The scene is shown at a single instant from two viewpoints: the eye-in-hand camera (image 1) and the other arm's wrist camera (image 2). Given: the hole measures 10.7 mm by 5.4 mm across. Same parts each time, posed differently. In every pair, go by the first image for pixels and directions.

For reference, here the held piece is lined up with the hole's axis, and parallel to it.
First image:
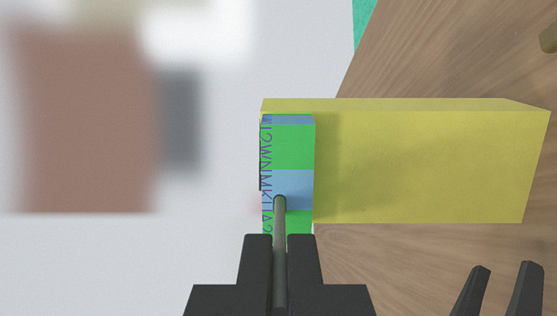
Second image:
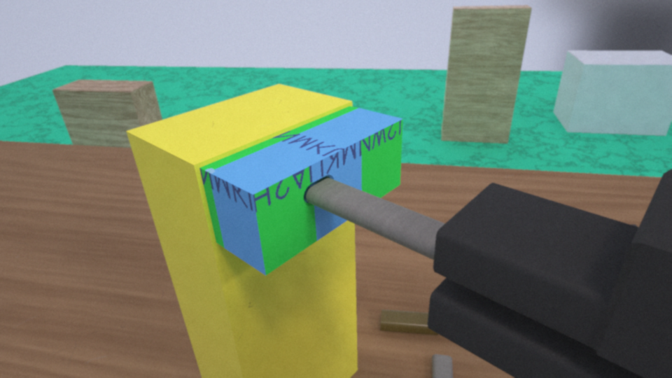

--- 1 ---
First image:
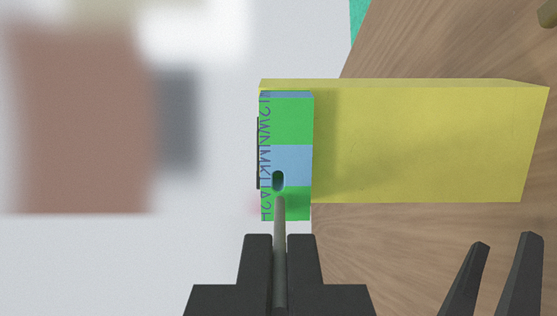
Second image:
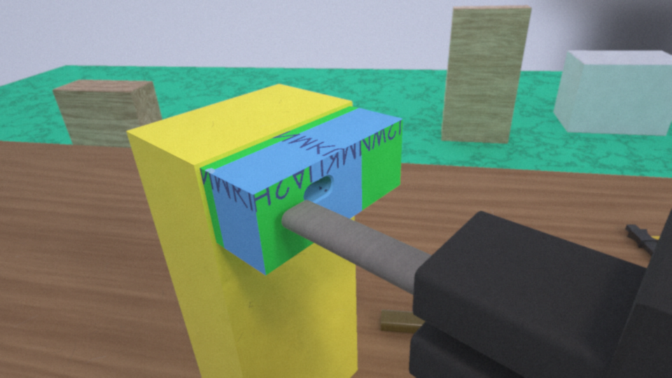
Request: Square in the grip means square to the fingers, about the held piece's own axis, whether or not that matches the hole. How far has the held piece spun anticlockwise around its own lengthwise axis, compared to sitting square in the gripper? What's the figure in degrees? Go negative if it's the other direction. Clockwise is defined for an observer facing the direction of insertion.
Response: 0
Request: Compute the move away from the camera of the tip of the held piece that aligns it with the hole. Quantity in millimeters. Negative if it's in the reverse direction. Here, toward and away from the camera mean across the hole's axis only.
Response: -11.1
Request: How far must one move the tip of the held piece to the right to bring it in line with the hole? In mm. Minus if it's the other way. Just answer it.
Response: -0.5
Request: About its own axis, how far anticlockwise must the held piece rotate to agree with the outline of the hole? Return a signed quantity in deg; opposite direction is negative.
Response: 0
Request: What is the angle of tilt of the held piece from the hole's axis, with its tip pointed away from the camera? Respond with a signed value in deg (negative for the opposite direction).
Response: 0
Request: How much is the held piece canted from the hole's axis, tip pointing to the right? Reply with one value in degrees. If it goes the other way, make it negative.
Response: 0
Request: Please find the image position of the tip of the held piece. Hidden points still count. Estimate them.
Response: [279, 205]
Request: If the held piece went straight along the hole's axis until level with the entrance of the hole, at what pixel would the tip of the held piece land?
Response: [279, 202]

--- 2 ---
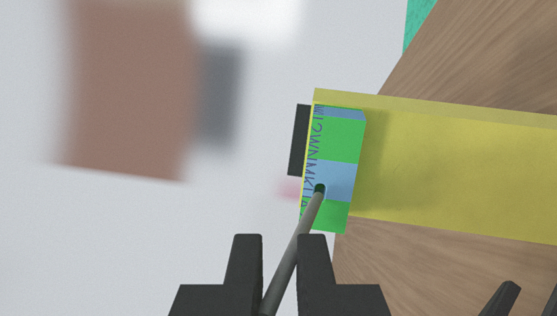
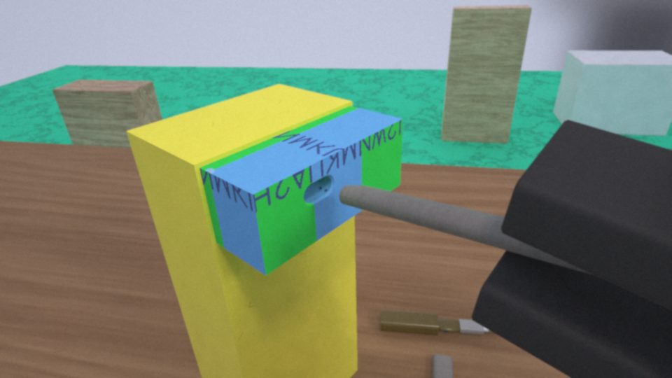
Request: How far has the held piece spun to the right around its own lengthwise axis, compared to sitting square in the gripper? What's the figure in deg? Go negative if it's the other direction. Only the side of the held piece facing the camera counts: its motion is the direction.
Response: 26
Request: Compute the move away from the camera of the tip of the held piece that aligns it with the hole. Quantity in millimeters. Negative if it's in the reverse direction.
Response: 1.7
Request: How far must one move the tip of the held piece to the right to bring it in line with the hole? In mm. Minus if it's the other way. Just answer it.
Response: 1.6
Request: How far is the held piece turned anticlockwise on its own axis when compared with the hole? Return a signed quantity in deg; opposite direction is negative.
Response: -21
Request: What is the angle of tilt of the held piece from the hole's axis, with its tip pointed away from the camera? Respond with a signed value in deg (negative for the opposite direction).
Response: -3
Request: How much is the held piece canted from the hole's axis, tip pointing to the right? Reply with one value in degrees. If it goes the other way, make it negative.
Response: 11
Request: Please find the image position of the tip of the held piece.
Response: [315, 200]
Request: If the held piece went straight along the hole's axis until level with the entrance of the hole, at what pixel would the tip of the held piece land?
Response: [316, 190]

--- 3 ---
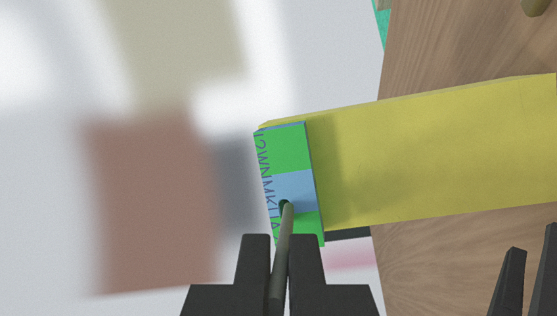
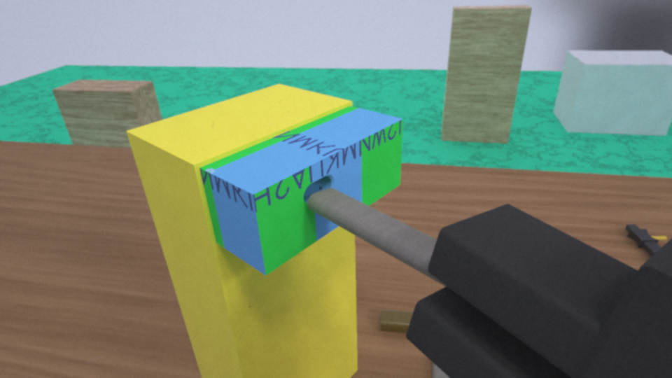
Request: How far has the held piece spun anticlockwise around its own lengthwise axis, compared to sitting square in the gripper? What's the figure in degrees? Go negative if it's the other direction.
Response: 2
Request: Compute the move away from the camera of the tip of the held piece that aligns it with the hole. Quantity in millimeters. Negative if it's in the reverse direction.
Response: -0.1
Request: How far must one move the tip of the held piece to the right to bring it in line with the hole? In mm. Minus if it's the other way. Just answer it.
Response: -1.9
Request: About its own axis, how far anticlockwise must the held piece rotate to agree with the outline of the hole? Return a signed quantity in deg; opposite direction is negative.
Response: 9
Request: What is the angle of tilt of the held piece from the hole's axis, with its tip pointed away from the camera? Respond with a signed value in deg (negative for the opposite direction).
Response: -3
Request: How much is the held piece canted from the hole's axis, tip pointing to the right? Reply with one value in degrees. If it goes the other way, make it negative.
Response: -2
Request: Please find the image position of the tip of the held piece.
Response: [289, 212]
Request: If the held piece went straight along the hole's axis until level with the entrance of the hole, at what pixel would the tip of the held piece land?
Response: [289, 211]

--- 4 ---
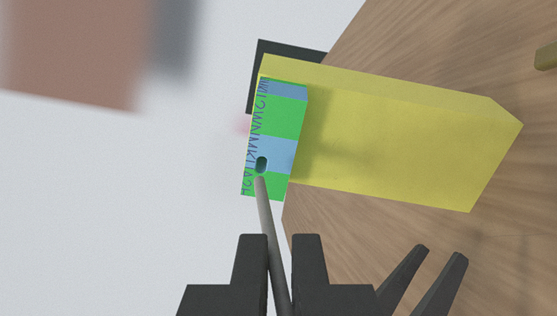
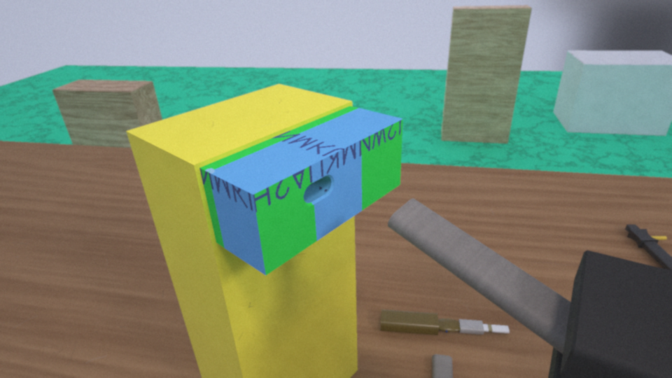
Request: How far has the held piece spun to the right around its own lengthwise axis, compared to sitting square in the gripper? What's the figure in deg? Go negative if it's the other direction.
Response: 0
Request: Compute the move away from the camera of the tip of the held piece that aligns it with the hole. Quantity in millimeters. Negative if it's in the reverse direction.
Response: 4.8
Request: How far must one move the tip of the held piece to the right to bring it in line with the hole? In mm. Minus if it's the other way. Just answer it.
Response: -0.5
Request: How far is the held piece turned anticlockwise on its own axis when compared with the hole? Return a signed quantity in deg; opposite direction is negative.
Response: 11
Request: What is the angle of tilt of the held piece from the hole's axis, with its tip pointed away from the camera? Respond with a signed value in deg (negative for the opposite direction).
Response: -3
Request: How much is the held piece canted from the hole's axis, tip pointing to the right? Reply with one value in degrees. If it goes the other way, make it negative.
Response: -13
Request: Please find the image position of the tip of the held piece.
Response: [259, 184]
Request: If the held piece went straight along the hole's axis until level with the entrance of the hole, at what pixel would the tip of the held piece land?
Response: [263, 157]
